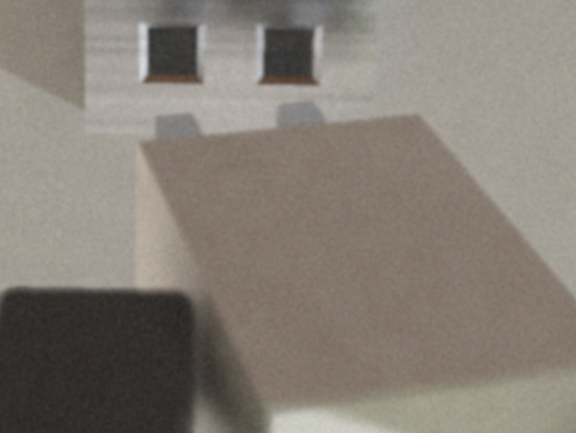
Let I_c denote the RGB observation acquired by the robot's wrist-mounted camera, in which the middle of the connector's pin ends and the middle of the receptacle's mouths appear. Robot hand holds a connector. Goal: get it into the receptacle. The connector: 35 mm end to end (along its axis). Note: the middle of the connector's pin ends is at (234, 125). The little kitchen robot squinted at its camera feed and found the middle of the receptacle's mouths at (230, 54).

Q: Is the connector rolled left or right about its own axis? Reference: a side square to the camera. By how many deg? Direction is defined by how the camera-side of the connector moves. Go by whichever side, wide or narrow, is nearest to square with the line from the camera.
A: right, 29°
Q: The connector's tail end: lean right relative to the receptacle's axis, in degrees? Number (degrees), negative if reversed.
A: 14
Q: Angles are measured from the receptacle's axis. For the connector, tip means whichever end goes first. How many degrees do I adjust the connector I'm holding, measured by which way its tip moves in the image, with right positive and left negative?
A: 14°
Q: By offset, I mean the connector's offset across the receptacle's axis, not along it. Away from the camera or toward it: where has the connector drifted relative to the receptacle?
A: Away from it
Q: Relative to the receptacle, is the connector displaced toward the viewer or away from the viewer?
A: Away from the viewer
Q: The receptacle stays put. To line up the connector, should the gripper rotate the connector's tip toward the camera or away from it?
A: Rotate the tip 3° away from the camera.
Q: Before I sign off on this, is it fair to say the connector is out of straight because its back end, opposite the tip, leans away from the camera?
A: Yes
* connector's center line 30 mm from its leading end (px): (403, 402)
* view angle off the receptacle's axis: 22°
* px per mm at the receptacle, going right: 14.6
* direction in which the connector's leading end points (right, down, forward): [-0.23, -0.35, 0.91]
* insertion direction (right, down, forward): [0.02, -0.32, 0.95]
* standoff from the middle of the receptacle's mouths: 9 mm
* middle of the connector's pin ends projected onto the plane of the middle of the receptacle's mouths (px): (231, 69)
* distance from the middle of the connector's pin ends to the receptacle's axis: 1 mm
